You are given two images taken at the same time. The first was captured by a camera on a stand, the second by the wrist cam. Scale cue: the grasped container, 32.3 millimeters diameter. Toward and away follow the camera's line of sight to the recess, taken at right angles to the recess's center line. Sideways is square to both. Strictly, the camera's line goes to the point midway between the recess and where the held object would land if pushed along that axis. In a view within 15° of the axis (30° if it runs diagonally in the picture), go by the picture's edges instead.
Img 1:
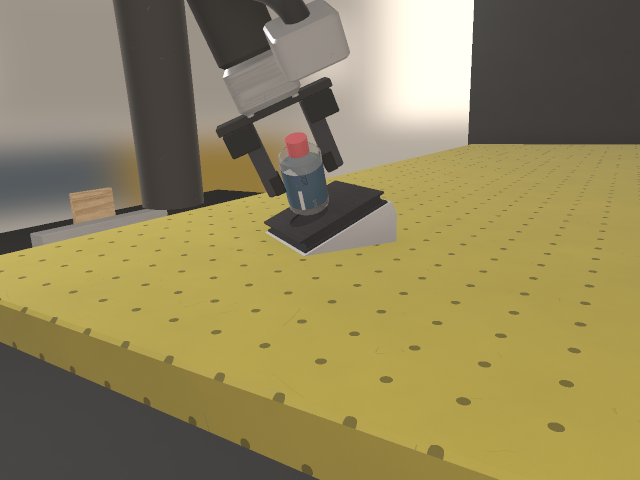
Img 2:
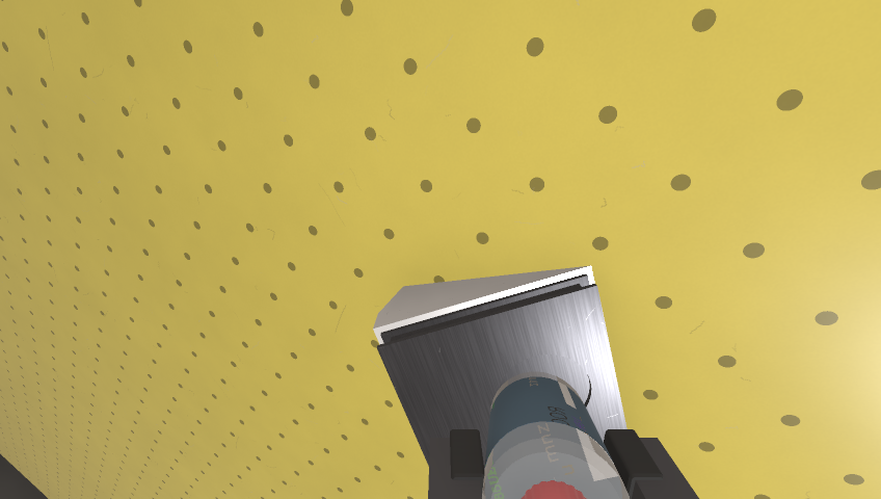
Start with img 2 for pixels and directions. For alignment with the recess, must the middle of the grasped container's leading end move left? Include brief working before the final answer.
Leading end at x=537, y=416, recess at x=544, y=394
Gap along the axis ≈ 8.0 mm
Pushed straight in, it lands at x=532, y=399
Its miss has a component of 13.8 px left
Scale that way ≈ 2.76 px/mm
Offset = 13.8 / 2.76 = 5.0 mm
Answer: no
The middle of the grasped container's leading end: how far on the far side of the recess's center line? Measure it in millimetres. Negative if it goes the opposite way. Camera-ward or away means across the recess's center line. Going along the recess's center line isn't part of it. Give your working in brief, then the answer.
Img 2: leading end at x=537, y=416, recess at x=544, y=394
Img 1: leading end at x=309, y=204, recess at x=308, y=215
Let g be the gap along the axis, d the offset away from img 2's camera, and s the offset to the right in img 2
s ≈ -5.0 mm
In img 2 it looks 5.9 mm out along the axis: 0.68 g + 0.73 d + 0.02 s = 5.9
In img 1 it looks 8.3 mm out along the axis: 0.94 g + 0.32 d - 0.11 s = 8.3
Solving: g = 8.0 mm, d = 0.8 mm
Answer: 0.8
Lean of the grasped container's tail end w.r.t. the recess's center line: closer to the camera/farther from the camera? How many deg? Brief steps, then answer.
If it were straight, the grasped container would be seen about 45° from end-on
It's seen about 24° from end-on
Its tail end leans 45 - 24 = 21° closer to the camera, so its leading end points farther from the camera
Answer: 21° closer
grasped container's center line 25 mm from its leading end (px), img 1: x=304, y=178
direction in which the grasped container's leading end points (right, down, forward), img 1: [0.15, 0.74, 0.66]
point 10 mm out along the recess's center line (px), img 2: x=552, y=415
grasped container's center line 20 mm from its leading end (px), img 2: x=543, y=447
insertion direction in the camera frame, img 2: [0.00, -0.31, 0.95]
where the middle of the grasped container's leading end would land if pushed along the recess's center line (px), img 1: x=313, y=212
